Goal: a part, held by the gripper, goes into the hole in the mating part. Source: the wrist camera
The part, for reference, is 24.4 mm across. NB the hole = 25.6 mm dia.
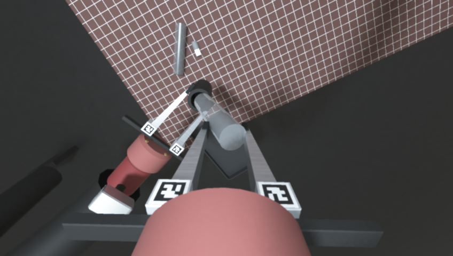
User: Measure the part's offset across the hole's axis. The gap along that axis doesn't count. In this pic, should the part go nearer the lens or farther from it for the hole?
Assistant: Farther

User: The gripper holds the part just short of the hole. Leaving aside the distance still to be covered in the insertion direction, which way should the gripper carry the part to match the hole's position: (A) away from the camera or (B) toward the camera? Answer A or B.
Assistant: A

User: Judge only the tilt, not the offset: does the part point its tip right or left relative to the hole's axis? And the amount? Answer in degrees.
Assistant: left, 15.4 degrees

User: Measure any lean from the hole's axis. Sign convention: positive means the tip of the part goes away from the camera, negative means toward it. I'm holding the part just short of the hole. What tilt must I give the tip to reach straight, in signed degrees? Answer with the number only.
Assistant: -4.9

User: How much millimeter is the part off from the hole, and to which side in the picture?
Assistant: 5.0 mm to the right
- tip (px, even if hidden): [202, 101]
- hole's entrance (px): [199, 100]
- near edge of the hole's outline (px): [201, 92]
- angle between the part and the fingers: 19.9 degrees

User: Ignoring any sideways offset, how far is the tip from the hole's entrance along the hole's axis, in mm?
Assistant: Hard to tell at this size: roughly 0 to 24 mm. A closer look would settle it.
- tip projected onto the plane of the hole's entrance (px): [203, 99]
